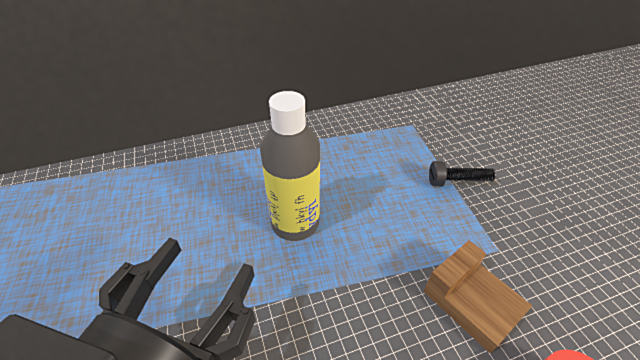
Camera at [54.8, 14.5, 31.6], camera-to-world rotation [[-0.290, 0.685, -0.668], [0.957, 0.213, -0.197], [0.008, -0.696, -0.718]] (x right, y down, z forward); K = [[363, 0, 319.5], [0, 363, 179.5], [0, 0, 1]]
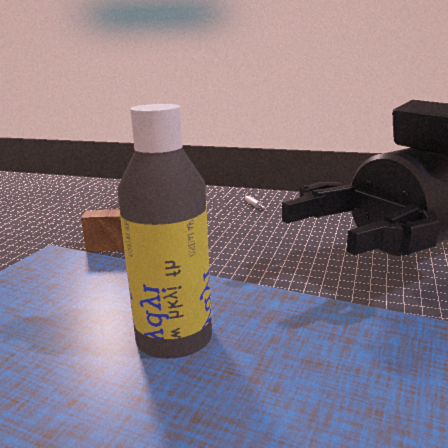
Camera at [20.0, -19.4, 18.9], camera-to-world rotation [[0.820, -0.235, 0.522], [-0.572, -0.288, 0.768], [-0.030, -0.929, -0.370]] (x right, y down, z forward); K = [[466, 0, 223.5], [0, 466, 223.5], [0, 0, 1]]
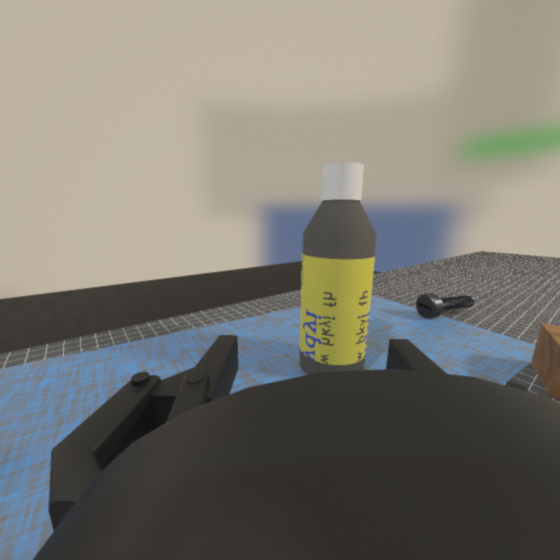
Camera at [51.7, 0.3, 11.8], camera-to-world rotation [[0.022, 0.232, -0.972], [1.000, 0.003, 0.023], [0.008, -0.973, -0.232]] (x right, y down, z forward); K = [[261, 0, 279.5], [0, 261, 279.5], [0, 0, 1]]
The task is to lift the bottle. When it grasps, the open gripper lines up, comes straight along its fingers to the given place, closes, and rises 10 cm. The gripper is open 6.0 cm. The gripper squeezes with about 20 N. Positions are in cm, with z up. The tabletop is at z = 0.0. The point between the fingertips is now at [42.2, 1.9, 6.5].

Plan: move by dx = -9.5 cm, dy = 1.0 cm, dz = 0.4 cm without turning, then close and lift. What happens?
A finger hits the bottle on the way in.

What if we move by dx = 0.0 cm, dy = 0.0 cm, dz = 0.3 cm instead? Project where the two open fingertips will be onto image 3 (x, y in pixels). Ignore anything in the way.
[239, 345] and [389, 349]

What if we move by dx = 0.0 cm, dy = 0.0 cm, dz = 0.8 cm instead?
[237, 333] and [389, 336]

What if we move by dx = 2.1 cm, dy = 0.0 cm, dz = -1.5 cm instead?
[231, 422] and [408, 428]

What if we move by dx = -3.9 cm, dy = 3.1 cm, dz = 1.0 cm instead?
[303, 299] and [414, 301]

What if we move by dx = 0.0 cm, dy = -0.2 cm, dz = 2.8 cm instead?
[231, 286] and [390, 289]

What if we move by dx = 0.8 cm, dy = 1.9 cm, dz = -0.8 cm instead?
[285, 380] and [444, 385]

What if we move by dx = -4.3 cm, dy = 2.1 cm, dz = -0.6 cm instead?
[284, 324] and [390, 326]

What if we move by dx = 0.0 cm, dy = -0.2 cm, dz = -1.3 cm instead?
[233, 381] and [378, 385]
